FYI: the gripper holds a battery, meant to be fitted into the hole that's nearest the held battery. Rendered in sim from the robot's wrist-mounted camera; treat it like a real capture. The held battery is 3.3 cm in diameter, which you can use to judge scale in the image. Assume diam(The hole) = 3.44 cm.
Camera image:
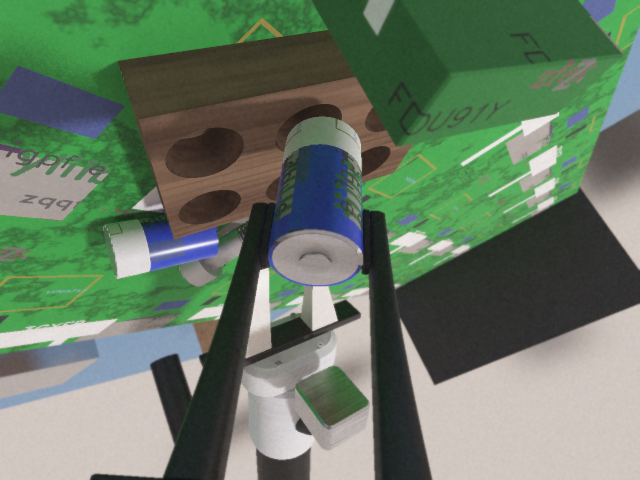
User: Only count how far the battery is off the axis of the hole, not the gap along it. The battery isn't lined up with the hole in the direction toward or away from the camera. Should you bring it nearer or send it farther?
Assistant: Farther

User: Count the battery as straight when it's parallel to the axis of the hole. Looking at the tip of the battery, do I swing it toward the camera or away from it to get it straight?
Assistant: Toward

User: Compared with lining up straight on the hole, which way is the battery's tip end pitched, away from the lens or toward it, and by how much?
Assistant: Away from the lens, 28°

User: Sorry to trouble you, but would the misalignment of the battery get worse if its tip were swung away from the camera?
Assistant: Yes

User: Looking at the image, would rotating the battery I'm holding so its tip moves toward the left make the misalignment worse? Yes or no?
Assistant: No
